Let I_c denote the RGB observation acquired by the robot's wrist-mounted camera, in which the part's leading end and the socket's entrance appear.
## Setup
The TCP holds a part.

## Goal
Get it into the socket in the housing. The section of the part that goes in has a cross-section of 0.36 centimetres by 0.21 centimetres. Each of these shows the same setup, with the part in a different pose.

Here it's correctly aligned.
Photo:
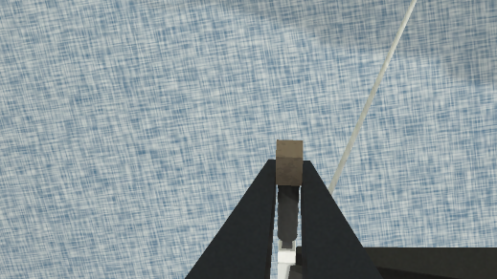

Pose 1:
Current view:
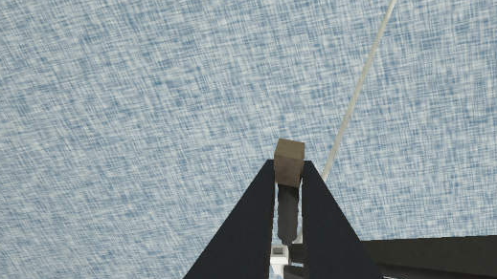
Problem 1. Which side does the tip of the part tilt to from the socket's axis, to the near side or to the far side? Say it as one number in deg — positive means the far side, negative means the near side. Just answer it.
-13
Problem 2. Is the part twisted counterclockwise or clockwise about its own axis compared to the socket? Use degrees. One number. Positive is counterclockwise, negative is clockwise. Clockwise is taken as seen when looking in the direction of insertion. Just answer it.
-11
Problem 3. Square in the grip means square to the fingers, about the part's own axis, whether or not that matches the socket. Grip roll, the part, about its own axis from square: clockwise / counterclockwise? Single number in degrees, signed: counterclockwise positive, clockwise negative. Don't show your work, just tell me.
-11
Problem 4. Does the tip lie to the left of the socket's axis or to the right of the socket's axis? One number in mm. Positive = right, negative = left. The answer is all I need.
4
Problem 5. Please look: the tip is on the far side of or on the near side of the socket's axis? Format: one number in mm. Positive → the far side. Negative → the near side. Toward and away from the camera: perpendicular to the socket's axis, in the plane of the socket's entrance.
1
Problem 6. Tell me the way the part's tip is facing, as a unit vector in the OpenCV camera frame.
[0.00, 0.80, 0.60]

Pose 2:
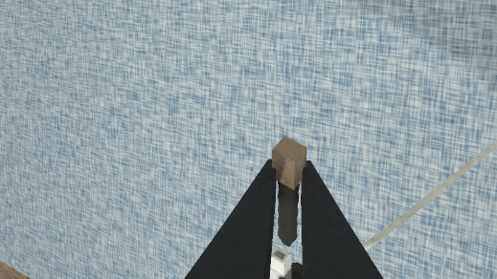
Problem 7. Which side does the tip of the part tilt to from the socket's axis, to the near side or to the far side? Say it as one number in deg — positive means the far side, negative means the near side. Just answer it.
2
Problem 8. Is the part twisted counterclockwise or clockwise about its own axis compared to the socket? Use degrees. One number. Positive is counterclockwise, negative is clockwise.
-1
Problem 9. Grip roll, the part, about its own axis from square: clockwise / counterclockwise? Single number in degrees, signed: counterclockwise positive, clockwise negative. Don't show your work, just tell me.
-32
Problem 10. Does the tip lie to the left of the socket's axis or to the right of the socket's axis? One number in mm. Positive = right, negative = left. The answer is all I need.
3
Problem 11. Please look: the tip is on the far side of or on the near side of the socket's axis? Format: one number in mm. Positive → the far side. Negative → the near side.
3
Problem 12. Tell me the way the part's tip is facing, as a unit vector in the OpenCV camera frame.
[0.00, 0.80, 0.60]

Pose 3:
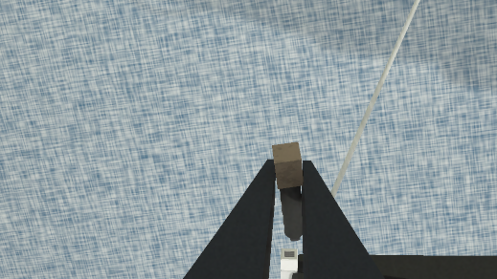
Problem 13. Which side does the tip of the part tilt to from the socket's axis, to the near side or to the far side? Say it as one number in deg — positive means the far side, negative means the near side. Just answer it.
4
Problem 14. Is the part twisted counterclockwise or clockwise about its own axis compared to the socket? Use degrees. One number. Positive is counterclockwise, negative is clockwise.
9
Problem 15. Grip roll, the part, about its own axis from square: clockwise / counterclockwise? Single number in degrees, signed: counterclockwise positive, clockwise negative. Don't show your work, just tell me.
9
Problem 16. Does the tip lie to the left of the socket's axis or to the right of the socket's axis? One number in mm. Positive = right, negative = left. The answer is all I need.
2
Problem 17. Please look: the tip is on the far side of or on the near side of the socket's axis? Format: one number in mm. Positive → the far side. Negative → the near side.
1
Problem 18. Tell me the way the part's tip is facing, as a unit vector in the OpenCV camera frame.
[0.08, 0.76, 0.65]

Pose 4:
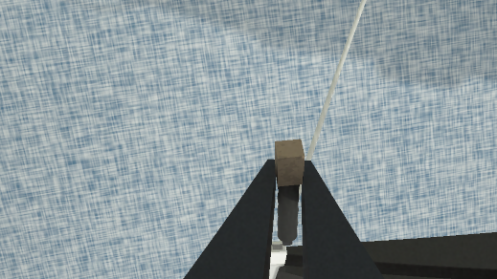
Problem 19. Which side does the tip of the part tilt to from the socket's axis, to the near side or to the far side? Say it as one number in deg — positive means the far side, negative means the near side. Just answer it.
2
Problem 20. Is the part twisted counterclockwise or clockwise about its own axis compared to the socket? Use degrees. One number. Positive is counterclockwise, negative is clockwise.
1
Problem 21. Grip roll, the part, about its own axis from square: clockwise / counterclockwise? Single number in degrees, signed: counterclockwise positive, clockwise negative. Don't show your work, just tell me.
9
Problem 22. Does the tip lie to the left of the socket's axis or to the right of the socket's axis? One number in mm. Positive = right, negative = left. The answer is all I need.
3
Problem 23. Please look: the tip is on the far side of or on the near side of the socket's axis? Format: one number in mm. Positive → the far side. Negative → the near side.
1
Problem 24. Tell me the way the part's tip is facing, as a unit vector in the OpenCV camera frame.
[0.00, 0.80, 0.60]

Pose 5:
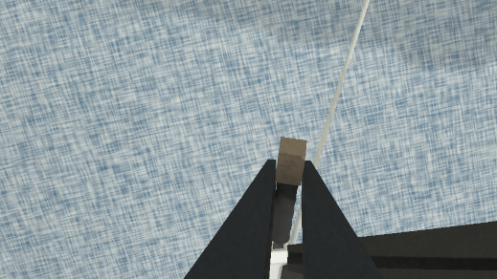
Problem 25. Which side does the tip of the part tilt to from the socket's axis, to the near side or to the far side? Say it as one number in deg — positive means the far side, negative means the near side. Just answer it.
-2
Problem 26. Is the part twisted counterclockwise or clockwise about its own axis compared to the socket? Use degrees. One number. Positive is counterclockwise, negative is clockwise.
-11
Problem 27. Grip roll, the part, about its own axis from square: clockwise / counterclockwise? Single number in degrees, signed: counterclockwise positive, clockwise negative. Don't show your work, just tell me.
-3
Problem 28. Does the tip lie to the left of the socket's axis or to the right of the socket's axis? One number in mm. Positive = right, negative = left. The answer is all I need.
0
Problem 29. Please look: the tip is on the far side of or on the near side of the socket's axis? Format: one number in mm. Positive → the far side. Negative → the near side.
-1
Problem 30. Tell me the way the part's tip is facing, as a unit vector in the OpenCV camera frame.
[-0.08, 0.82, 0.57]

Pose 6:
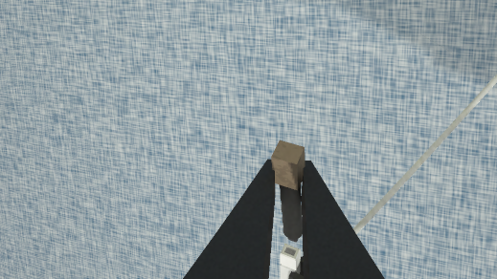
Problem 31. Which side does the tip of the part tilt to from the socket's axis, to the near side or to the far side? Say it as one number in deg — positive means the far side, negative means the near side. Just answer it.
2
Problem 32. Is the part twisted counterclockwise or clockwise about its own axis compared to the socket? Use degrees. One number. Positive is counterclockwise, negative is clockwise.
2
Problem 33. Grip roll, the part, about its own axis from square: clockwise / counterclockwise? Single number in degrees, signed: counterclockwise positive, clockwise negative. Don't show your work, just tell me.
-20
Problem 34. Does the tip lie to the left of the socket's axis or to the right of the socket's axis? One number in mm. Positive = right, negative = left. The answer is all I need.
1
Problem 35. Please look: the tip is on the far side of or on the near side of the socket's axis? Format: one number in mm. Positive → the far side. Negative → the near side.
0
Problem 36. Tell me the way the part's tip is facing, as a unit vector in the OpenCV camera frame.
[0.06, 0.76, 0.64]

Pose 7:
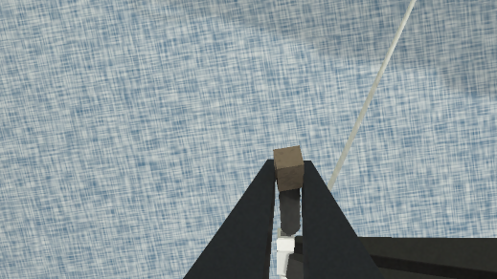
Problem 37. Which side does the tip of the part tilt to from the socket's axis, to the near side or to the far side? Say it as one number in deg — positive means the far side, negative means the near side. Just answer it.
11
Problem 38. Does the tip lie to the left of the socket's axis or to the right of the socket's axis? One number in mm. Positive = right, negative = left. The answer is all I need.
2
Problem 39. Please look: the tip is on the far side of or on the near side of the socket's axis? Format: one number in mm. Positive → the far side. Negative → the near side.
0
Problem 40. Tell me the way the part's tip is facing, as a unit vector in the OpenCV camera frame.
[0.04, 0.71, 0.71]
